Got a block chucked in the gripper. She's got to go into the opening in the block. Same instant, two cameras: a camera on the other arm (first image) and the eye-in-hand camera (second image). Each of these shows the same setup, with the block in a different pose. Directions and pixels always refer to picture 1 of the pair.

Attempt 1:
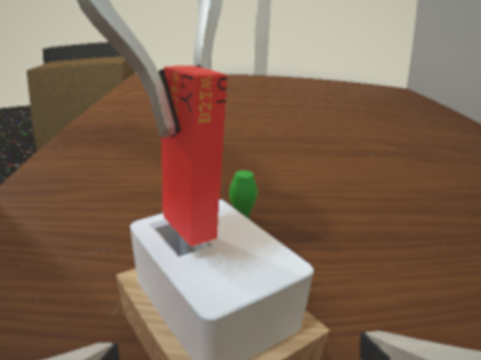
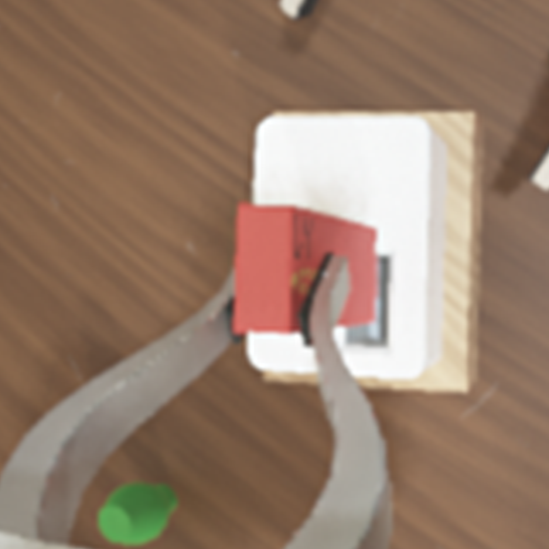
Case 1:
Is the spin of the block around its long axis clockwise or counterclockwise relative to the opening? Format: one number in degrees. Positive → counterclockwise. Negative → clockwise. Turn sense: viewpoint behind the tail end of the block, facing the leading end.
0
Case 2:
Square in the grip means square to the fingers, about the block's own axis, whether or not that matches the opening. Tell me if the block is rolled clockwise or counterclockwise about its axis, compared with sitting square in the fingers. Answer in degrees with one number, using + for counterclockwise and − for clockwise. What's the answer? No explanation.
0
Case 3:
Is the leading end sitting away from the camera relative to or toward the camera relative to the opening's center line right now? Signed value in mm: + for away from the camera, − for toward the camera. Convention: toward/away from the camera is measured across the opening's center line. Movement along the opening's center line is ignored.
-6.2
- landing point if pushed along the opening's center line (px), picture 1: (189, 241)

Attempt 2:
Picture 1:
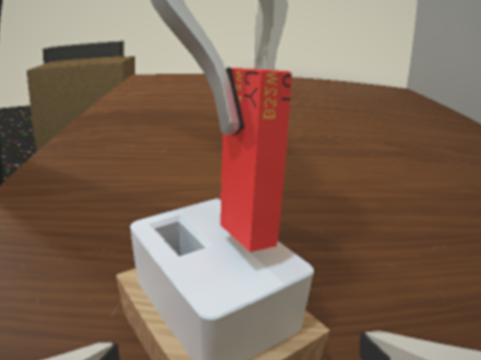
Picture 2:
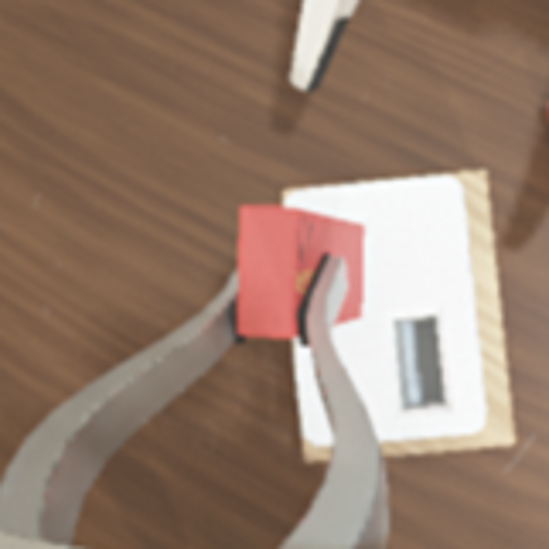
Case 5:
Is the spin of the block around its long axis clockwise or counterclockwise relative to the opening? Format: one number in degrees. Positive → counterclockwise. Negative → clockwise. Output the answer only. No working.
-7
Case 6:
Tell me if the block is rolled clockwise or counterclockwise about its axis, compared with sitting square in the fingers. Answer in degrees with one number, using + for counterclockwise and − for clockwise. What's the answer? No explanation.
0
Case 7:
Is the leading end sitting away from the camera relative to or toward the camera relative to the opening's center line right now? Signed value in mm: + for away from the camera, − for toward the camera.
-14.0
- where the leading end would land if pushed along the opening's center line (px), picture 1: (245, 252)

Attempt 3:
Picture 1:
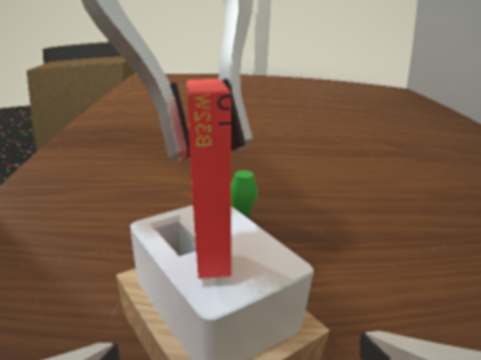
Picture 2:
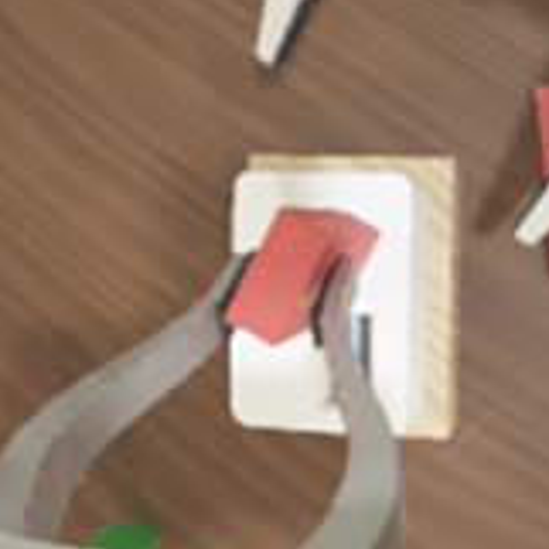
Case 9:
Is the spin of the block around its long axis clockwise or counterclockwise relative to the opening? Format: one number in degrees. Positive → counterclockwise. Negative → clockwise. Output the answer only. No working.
-27
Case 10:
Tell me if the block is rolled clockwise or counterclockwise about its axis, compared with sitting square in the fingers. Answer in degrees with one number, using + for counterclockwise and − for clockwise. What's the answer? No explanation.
-27
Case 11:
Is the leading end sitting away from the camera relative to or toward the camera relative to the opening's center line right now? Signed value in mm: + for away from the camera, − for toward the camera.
-24.1
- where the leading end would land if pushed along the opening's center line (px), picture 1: (212, 266)

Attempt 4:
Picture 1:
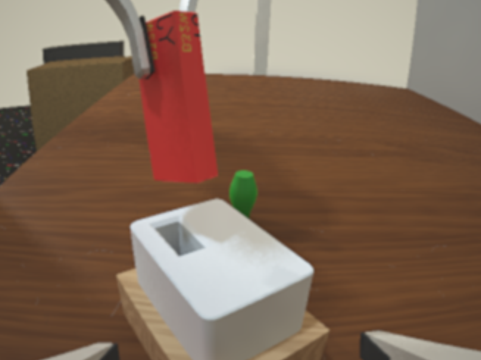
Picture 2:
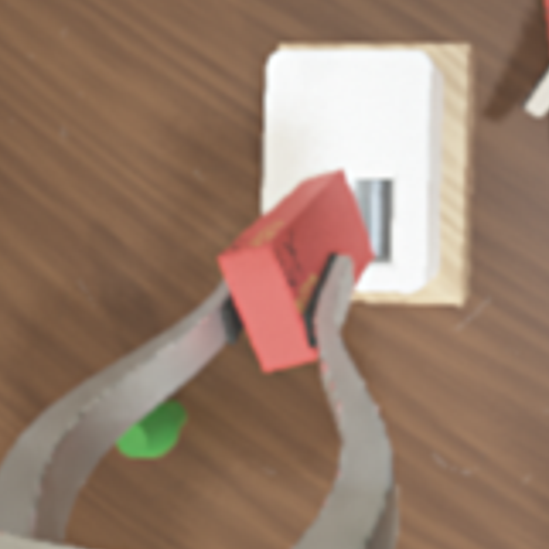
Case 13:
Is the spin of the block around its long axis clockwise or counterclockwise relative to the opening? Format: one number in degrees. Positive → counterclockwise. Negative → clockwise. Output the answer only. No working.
17
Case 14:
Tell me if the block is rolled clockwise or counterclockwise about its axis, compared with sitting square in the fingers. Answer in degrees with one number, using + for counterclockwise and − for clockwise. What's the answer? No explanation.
17
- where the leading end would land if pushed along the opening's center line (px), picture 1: (186, 234)
